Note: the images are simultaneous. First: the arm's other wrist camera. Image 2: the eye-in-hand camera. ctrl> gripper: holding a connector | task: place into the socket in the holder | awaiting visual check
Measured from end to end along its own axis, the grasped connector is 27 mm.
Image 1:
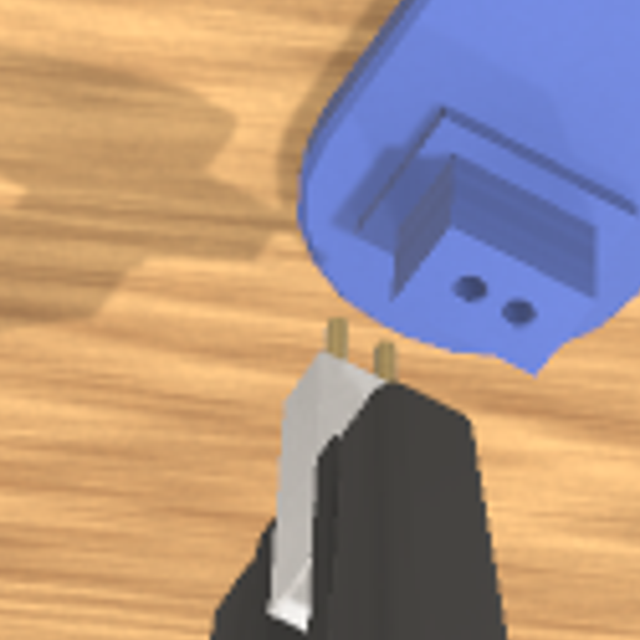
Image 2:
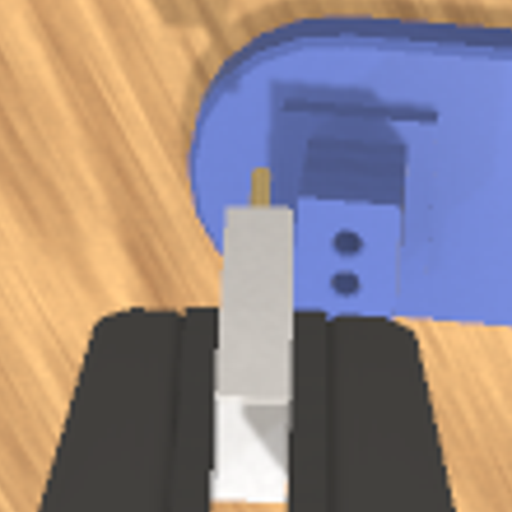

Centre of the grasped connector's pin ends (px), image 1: (361, 337)
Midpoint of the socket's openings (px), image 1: (493, 302)
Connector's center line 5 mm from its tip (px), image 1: (360, 384)
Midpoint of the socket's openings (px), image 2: (346, 264)
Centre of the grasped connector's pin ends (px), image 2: (260, 196)
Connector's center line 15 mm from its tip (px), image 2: (255, 331)
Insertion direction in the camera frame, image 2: [0.09, -0.45, 0.89]
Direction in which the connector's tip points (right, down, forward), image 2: [0.00, -0.45, 0.89]
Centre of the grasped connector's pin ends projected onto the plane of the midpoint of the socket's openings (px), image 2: (262, 187)
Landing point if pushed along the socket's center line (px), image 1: (362, 326)
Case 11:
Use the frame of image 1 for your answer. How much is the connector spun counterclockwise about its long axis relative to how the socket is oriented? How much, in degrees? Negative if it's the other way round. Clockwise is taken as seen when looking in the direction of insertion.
0
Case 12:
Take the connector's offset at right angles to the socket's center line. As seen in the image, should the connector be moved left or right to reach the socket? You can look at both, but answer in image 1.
Right
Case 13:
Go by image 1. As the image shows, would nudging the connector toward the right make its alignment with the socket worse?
No
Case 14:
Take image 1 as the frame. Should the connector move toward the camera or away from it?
toward
